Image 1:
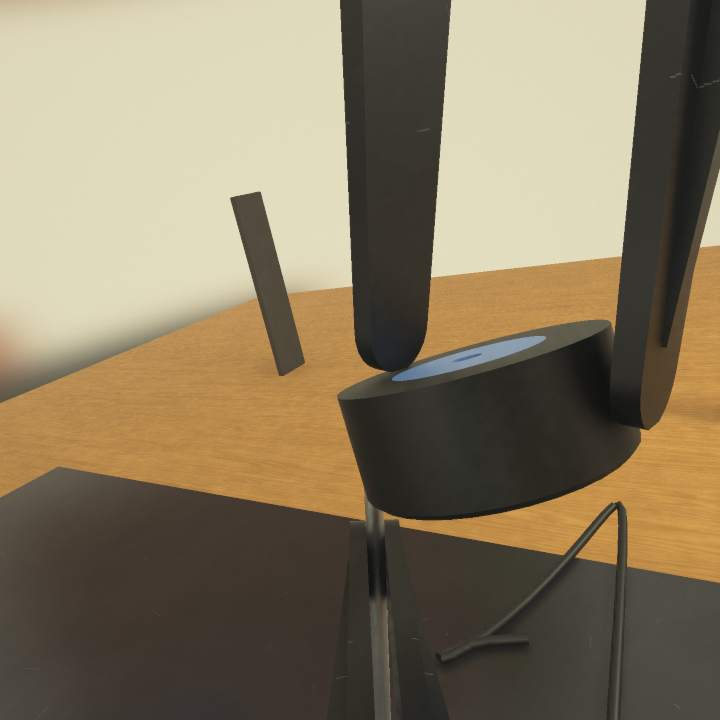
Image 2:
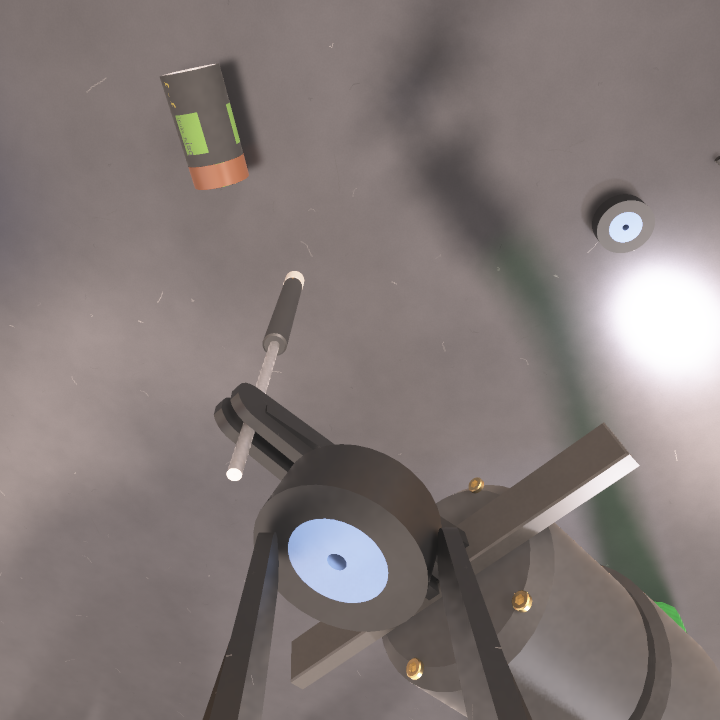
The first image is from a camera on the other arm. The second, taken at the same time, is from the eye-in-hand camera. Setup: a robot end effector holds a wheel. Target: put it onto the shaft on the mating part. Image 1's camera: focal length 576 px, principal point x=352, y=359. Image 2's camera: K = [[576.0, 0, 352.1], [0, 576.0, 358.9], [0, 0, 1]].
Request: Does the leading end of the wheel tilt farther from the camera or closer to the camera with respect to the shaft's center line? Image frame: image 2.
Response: Closer

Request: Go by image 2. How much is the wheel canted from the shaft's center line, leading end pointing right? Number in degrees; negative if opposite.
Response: 18

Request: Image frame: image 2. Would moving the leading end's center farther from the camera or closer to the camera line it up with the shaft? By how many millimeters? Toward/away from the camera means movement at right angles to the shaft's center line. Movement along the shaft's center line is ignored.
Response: 1.5 mm closer

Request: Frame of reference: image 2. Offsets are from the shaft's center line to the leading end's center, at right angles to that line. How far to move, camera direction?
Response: 1.5 mm toward the camera.
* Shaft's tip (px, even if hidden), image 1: x=371, y=441
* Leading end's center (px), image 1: x=497, y=465
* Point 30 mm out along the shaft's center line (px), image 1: x=364, y=245
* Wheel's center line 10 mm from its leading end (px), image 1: x=474, y=384
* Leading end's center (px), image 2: x=359, y=513
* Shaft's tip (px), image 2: x=234, y=474
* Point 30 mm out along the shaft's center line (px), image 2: x=197, y=593
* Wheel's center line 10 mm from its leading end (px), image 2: x=342, y=549
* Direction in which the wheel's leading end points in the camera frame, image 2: [0.31, -0.40, 0.86]
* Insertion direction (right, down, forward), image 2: [0.00, -0.41, 0.91]
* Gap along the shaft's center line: 5.3 mm
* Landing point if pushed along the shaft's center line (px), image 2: x=359, y=496
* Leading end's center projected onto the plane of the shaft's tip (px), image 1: x=496, y=505

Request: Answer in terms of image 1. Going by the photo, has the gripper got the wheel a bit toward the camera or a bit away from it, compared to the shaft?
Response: A bit toward the camera, 18.8 mm.

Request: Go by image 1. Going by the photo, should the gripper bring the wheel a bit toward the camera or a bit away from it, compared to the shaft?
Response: A bit away from the camera, 18.8 mm.
